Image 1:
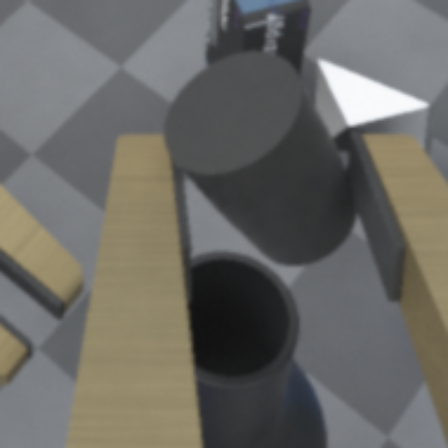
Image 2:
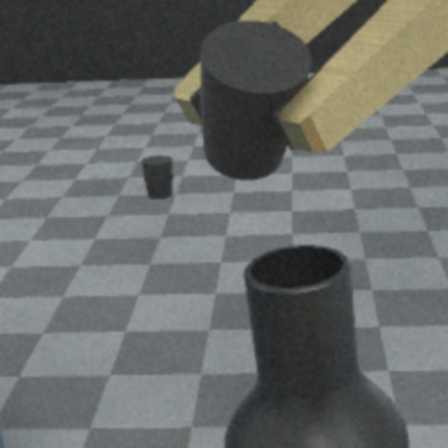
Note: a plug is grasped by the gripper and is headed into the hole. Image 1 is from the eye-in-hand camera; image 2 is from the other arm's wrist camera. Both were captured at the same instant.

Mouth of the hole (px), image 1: (227, 315)
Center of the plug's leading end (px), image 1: (304, 215)
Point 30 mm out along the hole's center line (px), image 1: (242, 208)
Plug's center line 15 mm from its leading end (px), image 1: (259, 150)
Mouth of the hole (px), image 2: (296, 266)
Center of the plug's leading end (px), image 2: (243, 151)
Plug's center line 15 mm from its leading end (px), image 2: (251, 93)
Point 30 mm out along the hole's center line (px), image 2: (281, 123)
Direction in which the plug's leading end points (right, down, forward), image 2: [-0.10, 0.60, 0.79]
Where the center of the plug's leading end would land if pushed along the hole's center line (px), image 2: (257, 259)
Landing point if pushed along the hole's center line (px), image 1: (286, 299)

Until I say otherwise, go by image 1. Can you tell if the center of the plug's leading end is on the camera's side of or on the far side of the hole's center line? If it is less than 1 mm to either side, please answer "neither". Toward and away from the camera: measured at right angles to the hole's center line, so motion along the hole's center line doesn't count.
Far side

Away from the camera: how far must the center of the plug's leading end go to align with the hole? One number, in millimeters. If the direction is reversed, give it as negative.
-5.0

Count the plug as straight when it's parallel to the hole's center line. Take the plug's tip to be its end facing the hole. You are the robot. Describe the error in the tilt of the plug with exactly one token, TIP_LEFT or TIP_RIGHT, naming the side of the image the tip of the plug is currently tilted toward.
TIP_RIGHT

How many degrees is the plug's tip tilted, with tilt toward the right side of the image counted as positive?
30°
